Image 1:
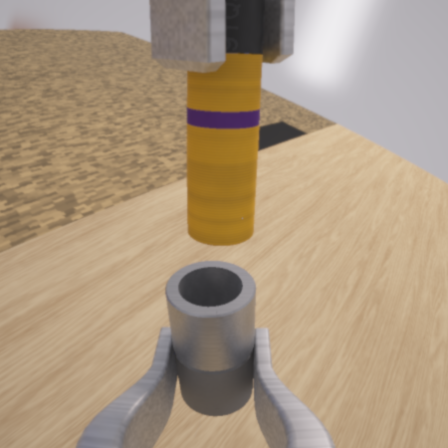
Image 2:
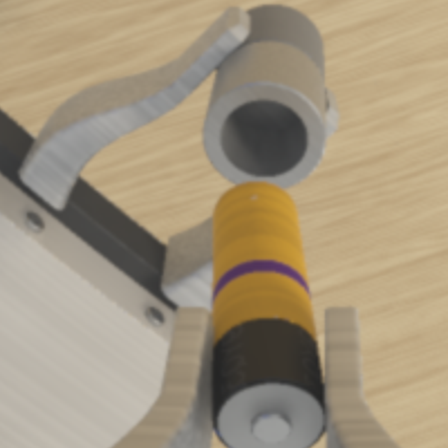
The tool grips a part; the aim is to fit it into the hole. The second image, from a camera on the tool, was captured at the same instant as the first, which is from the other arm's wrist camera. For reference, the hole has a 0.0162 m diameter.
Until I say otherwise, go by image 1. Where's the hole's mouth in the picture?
x=210, y=285

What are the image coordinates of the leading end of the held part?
x=220, y=232

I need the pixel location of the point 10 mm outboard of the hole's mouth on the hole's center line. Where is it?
x=208, y=252

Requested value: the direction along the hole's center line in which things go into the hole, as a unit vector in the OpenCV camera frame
[0.00, 0.88, 0.48]

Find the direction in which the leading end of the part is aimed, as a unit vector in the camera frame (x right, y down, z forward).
[-0.04, 0.92, 0.40]

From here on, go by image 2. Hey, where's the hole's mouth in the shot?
x=264, y=139

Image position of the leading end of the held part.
x=255, y=216

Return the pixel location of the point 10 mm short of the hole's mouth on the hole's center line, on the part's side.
x=261, y=166

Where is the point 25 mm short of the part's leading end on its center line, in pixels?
x=261, y=304

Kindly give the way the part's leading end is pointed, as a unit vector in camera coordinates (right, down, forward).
[-0.07, -0.34, 0.94]

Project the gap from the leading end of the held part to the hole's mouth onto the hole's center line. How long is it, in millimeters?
18.0 mm

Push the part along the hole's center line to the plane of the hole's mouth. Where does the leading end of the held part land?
x=260, y=164

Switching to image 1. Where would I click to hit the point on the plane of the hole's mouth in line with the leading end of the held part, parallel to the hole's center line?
x=222, y=296

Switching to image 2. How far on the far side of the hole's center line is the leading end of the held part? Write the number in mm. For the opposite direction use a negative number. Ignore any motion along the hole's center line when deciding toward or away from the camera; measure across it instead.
5.2

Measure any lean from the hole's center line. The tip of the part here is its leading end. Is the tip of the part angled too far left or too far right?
Too far left

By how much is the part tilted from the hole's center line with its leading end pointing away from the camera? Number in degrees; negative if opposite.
2.9

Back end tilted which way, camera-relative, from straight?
Toward the camera.

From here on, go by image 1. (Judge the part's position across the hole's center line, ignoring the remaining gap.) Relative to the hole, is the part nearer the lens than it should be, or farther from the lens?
Nearer
